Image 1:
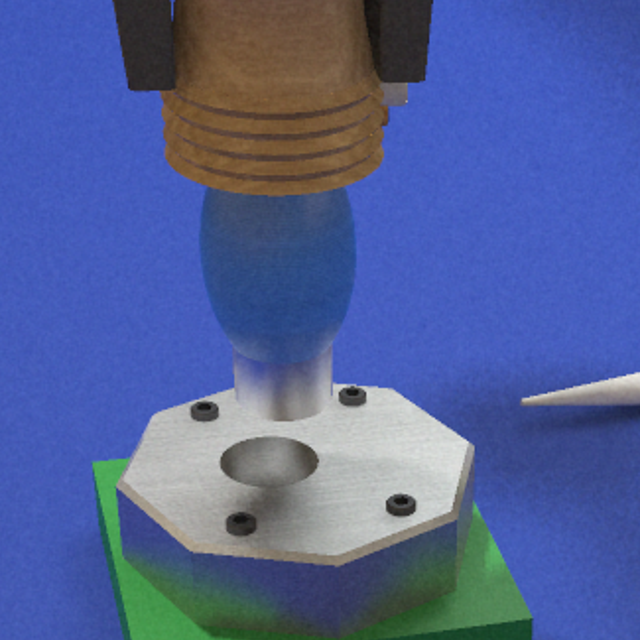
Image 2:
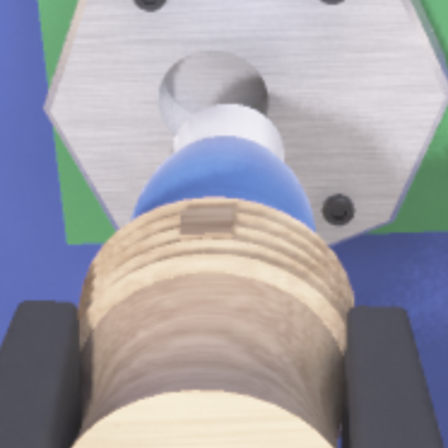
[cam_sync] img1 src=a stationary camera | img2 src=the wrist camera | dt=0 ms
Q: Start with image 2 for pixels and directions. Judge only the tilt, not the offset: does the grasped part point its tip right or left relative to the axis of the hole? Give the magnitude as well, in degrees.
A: 0°

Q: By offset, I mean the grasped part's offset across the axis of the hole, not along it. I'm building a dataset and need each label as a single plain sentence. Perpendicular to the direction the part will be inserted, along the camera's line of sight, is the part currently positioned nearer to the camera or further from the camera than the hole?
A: It is positioned further from the camera.

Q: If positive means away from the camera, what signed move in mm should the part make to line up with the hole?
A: -1.4 mm

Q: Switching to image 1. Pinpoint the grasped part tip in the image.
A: (284, 398)

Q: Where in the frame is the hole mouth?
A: (269, 461)

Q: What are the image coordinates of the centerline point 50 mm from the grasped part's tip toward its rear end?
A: (272, 79)

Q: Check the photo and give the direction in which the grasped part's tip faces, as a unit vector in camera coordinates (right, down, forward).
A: [-0.06, 0.79, 0.61]

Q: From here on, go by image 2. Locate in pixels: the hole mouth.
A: (213, 101)

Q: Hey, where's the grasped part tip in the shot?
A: (228, 151)

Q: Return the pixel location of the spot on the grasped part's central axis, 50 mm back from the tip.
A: (213, 373)

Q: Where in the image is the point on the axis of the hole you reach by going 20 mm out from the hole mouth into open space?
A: (207, 169)

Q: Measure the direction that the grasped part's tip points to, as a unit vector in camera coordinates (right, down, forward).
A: [-0.01, -0.45, 0.89]

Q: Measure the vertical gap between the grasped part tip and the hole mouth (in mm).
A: 12.0 mm

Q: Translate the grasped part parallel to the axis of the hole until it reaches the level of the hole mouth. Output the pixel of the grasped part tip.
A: (231, 111)

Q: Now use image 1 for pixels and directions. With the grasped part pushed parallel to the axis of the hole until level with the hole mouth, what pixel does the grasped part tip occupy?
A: (286, 465)
